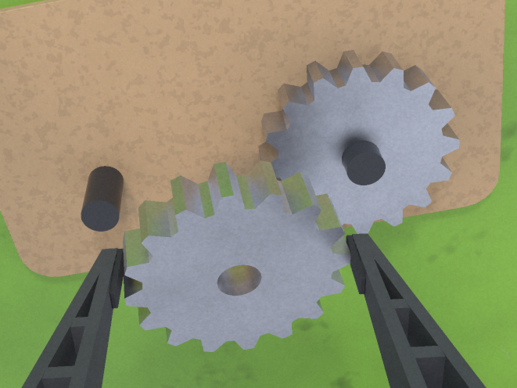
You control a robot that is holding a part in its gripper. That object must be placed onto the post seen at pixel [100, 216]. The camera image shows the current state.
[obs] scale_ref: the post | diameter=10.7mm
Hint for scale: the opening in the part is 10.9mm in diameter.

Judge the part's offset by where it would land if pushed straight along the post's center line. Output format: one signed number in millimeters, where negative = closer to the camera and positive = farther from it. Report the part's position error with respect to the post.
-5.6

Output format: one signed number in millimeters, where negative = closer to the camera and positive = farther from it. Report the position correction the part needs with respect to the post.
5.6

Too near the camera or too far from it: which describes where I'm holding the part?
Too near the camera.

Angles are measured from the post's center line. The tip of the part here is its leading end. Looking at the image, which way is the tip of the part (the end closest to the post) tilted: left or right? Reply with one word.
left

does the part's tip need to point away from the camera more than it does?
yes

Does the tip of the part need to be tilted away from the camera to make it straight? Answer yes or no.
yes

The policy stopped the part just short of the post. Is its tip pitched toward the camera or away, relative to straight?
Its tip is pitched toward the camera.

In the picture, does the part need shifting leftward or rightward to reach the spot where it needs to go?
It needs shifting leftward.

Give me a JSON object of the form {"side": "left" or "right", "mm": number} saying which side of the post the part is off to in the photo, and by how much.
{"side": "right", "mm": 35.2}
